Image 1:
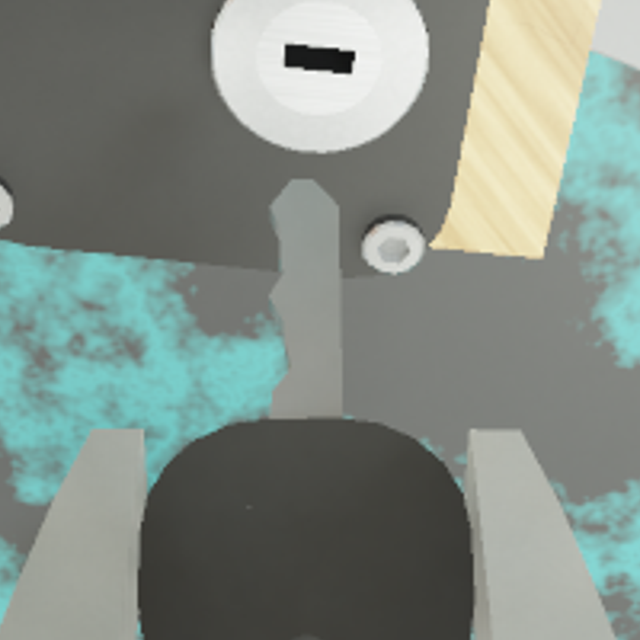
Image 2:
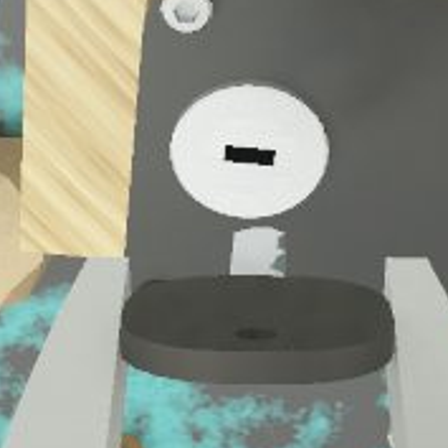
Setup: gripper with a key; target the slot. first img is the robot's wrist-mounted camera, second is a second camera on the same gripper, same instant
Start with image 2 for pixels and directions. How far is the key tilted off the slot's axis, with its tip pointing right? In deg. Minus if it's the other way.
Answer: +1

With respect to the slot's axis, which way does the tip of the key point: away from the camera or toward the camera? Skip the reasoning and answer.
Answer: away

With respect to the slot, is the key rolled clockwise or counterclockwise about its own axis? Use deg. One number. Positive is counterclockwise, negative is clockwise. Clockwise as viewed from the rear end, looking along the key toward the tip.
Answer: +7

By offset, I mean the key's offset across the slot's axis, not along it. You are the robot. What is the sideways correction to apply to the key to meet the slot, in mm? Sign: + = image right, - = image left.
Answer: -1.6 mm

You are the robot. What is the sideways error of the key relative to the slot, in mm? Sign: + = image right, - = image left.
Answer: +1.6 mm

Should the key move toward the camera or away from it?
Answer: away

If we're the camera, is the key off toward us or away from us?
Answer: toward us
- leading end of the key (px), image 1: (302, 186)
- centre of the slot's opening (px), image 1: (319, 58)
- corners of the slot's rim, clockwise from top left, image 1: (285, 42), (356, 50), (352, 74), (282, 67)
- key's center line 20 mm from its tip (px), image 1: (304, 373)
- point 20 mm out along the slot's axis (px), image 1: (319, 159)
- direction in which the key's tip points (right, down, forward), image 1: [-0.01, -0.88, 0.47]
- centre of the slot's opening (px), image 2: (249, 155)
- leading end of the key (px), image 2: (261, 236)
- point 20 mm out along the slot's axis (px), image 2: (248, 243)
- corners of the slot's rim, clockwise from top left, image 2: (225, 144), (276, 149), (273, 166), (223, 161)
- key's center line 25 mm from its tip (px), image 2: (258, 288)
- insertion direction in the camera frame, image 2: [0.00, -0.62, 0.78]
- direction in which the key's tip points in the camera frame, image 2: [0.02, -0.25, 0.97]
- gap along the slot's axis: 21.3 mm
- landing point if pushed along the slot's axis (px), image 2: (261, 142)
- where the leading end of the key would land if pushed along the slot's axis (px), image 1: (303, 78)

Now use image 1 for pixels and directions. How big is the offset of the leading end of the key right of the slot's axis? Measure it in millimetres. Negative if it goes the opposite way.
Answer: -1.6

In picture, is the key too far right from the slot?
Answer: No
